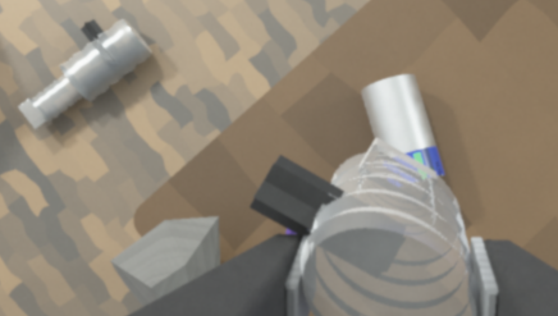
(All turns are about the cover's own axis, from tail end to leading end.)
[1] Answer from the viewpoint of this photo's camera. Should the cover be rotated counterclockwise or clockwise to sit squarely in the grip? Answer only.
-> Counterclockwise
